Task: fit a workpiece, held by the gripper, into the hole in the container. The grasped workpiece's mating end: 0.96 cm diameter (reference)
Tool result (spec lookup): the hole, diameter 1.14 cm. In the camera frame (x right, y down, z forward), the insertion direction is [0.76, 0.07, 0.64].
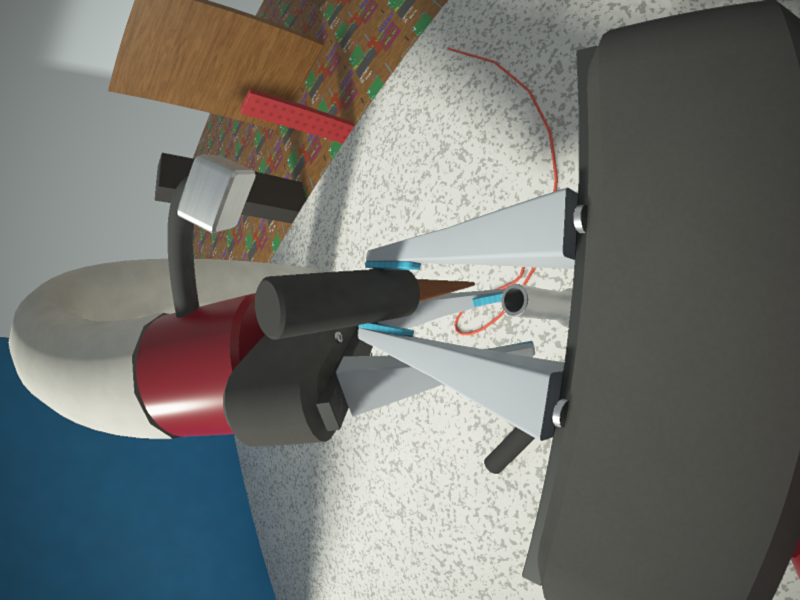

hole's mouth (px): [513, 300]
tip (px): [473, 283]
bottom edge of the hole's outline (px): [512, 312]
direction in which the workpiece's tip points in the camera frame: [0.71, -0.10, 0.70]
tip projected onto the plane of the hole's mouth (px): [510, 289]

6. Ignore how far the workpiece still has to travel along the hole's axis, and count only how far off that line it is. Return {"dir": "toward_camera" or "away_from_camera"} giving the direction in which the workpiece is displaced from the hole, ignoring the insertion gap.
{"dir": "away_from_camera"}

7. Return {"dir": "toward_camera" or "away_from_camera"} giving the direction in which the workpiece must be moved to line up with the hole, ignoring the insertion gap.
{"dir": "toward_camera"}

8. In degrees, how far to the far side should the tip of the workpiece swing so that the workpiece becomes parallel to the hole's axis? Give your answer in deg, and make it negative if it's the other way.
-6

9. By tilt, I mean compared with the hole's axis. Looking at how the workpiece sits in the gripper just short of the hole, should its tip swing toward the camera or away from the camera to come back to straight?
Its tip should swing 6° toward the camera.

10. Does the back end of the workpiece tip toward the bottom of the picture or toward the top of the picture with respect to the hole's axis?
down

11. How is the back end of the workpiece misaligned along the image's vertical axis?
Tilted down
